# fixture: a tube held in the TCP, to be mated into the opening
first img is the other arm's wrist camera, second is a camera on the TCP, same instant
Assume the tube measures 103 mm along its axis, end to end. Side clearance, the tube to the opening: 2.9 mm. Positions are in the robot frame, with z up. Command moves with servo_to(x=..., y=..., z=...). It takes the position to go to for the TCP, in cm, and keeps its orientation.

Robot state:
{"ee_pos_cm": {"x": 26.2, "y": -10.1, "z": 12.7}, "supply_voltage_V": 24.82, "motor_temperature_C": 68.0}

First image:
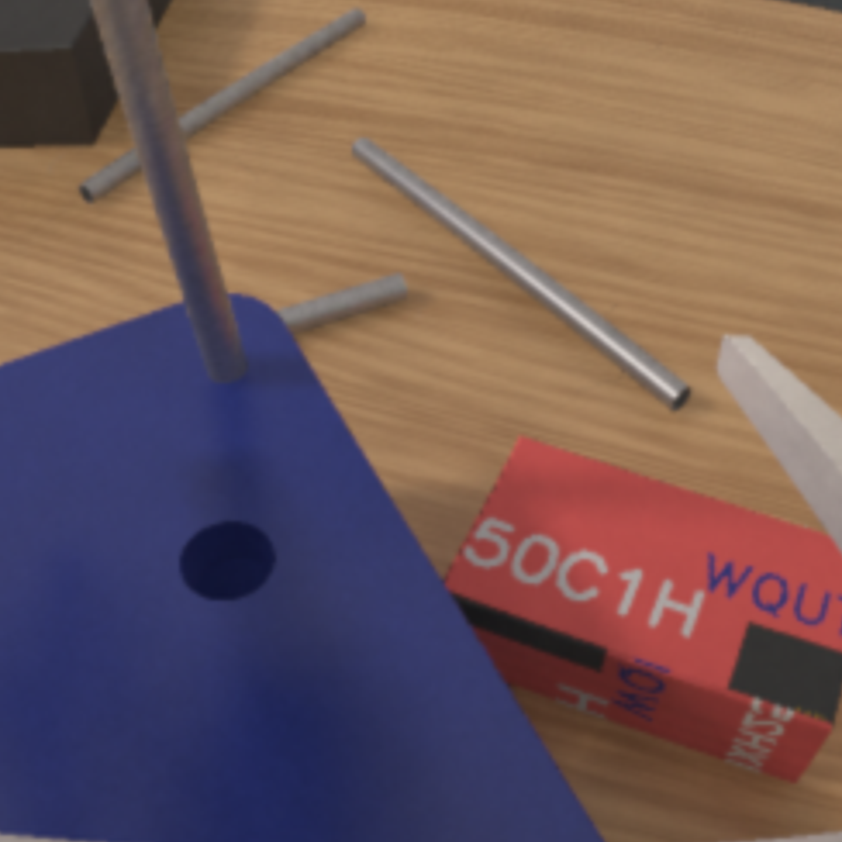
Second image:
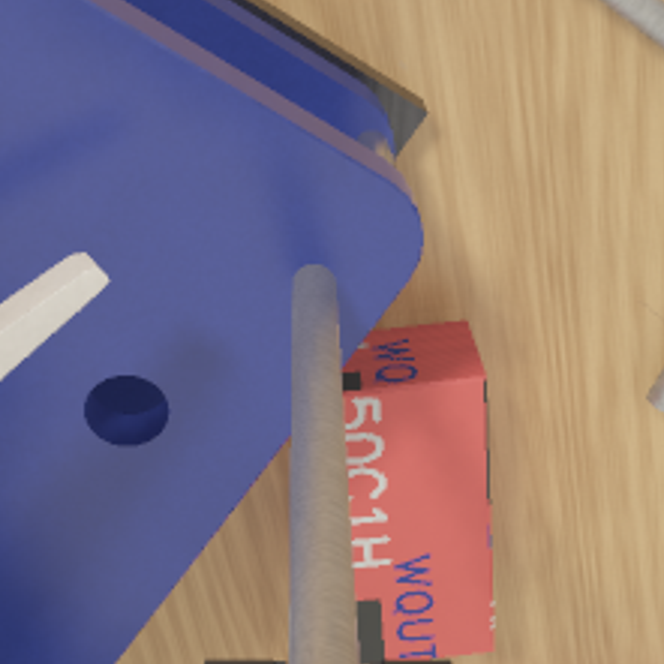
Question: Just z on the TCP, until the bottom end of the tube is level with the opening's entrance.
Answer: servo_to(x=26.2, y=-10.1, z=12.7)
